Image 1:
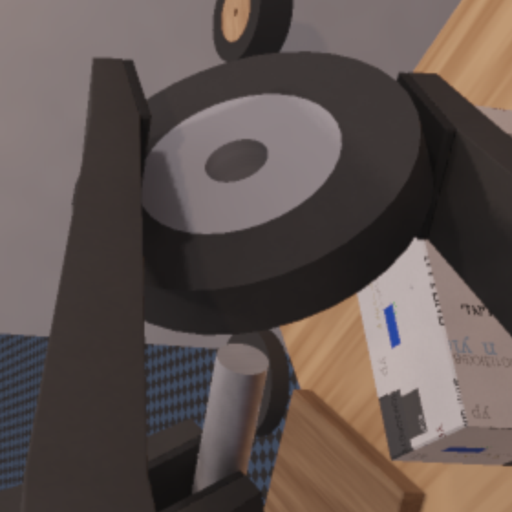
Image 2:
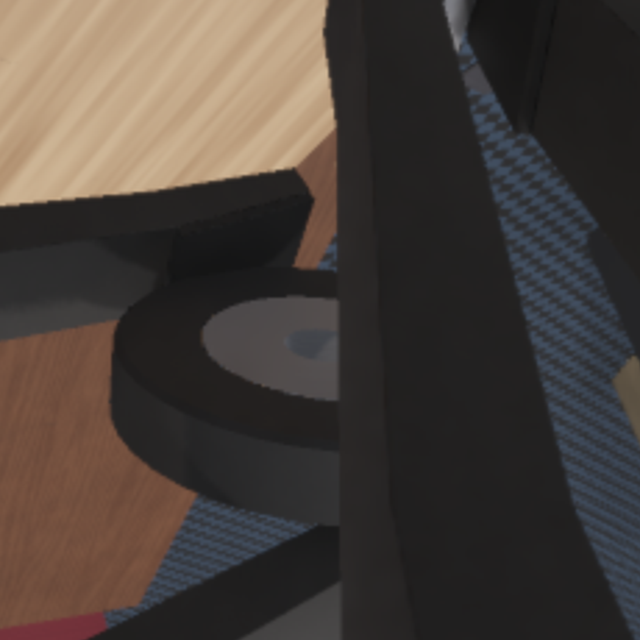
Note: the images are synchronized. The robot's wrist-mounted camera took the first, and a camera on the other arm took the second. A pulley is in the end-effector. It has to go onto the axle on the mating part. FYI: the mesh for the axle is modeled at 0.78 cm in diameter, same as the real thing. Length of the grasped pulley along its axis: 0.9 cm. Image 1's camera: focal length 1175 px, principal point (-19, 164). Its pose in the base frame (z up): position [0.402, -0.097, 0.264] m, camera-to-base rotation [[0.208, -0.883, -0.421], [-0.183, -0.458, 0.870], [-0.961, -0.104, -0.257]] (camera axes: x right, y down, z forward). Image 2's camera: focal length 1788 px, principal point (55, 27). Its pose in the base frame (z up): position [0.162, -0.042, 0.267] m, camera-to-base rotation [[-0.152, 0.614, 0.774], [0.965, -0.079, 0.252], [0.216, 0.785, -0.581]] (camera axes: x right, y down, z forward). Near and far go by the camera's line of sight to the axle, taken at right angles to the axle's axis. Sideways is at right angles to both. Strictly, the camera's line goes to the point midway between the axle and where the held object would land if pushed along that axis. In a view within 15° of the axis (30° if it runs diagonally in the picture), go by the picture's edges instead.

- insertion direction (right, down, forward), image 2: [0.12, -0.73, -0.67]
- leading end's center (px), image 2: (323, 345)
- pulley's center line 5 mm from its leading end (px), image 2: (320, 385)
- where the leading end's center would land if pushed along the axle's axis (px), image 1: (226, 361)
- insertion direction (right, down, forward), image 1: [-0.05, 0.89, 0.46]
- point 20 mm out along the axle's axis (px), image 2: (330, 291)

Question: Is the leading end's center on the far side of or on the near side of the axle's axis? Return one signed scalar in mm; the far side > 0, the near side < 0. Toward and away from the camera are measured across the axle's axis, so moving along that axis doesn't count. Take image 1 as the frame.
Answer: -1.5

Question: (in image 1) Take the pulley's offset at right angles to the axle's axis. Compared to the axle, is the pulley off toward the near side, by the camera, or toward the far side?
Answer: Toward the near side, 1.5 mm.
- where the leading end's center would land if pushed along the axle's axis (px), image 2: (378, 189)
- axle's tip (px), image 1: (242, 358)
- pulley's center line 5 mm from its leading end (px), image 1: (244, 182)

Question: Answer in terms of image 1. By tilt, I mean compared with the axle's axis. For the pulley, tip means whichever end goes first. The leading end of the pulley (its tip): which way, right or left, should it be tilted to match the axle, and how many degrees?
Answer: Left, 23°

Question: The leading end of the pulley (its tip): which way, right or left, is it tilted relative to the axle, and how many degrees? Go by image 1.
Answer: Right, 23°
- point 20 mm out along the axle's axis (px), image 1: (264, 244)
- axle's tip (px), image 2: (372, 170)
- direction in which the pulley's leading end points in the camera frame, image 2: [0.05, -0.97, -0.25]
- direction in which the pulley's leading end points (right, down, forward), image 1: [0.40, 0.74, 0.54]
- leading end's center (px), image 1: (254, 208)

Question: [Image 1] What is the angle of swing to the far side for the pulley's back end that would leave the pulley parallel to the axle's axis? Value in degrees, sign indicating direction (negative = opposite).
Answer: +17

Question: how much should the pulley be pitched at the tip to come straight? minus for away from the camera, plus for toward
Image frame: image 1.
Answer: +17°
